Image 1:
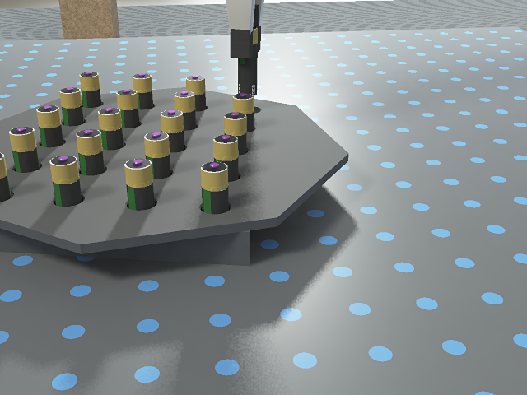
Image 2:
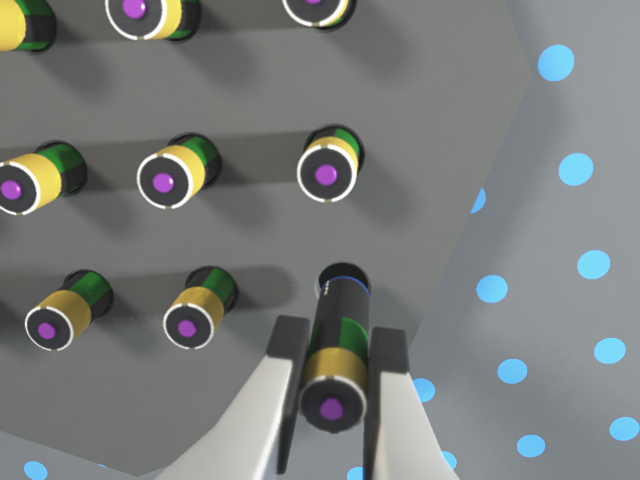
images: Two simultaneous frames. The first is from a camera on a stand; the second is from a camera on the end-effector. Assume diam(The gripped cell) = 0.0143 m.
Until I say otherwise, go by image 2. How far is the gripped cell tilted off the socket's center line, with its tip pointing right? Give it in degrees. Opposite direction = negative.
-0.7

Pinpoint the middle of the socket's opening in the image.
(342, 287)

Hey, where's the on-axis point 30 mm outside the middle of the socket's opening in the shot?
(334, 336)

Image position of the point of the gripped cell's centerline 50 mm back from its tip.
(331, 406)

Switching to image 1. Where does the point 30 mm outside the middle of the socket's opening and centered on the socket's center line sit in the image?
(249, 71)

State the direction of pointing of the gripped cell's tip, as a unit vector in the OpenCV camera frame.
[-0.01, 0.90, 0.43]

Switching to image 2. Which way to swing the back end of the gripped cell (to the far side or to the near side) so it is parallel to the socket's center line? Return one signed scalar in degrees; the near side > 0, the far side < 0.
0.4

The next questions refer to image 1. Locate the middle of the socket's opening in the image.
(249, 109)

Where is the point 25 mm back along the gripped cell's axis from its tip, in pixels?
(247, 61)

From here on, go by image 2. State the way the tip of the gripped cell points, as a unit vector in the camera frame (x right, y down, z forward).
[0.09, -0.35, 0.93]

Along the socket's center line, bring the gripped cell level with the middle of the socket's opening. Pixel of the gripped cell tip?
(346, 281)

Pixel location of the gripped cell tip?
(344, 298)

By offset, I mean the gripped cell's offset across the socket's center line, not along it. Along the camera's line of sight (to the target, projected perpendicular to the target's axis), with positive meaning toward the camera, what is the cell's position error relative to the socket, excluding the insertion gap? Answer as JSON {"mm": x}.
{"mm": 2.2}

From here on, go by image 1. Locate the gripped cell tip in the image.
(247, 94)

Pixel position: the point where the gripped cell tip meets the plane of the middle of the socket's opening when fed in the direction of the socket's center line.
(247, 109)
